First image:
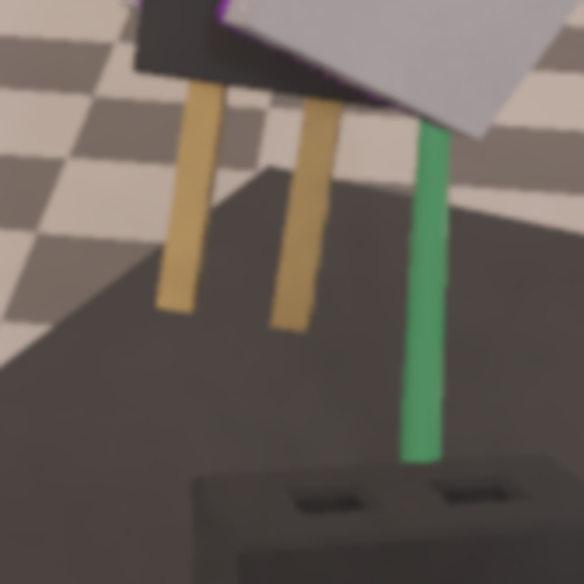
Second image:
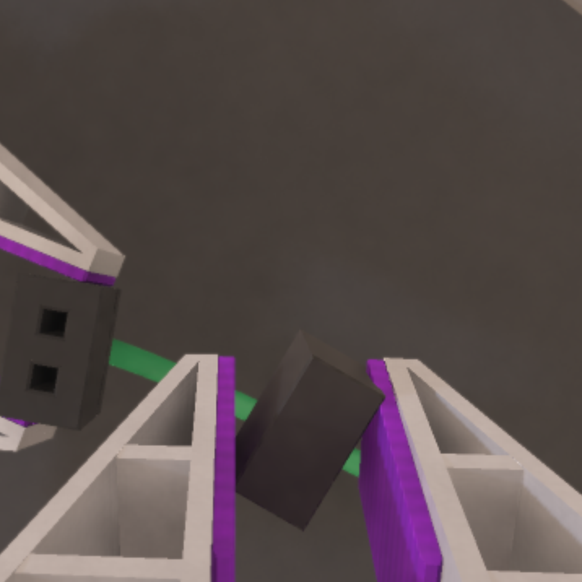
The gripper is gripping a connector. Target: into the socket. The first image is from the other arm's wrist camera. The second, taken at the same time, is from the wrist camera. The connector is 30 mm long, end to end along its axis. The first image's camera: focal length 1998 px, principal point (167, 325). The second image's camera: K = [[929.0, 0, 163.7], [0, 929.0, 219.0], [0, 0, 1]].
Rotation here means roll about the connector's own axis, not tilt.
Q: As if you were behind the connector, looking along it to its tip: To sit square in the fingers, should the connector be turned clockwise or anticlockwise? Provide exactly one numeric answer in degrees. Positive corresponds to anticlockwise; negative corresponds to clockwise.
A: 30

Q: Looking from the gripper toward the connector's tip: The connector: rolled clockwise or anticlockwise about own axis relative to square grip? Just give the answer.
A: clockwise
